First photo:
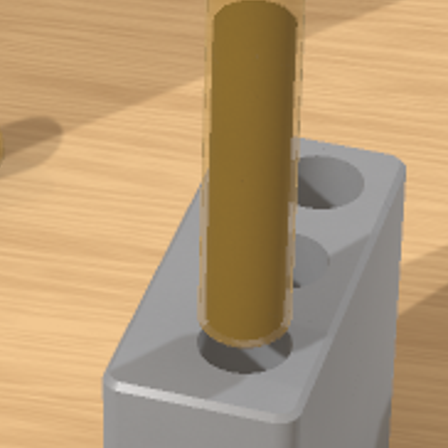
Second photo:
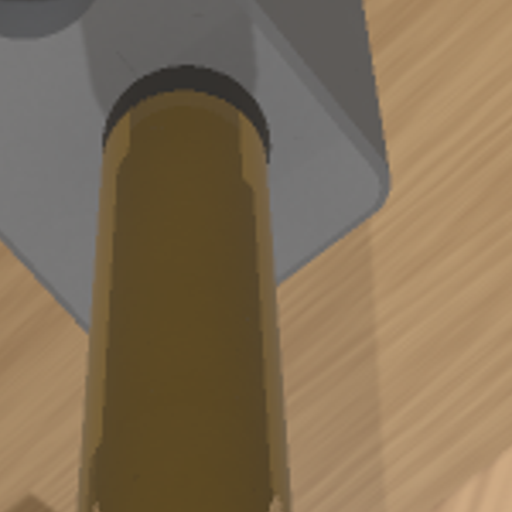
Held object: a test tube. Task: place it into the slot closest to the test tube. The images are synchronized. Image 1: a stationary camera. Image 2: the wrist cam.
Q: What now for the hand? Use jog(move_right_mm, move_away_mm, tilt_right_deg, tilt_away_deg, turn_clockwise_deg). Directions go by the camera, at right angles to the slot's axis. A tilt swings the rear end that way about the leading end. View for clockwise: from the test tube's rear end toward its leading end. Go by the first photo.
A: jog(0.2, -0.1, 0, 0, 0)
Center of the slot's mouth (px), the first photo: (244, 343)
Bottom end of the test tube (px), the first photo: (244, 321)
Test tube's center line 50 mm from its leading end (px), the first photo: (252, 83)
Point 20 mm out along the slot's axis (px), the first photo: (247, 251)
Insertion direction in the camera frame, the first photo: [-0.02, 0.79, 0.61]
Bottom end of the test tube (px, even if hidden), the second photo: (184, 167)
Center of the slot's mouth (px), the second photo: (186, 147)
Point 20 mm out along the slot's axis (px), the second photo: (184, 231)
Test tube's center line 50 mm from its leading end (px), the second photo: (184, 412)
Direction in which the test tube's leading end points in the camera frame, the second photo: [0.00, -0.59, 0.81]
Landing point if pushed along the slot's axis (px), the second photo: (184, 148)
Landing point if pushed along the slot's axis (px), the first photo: (243, 342)
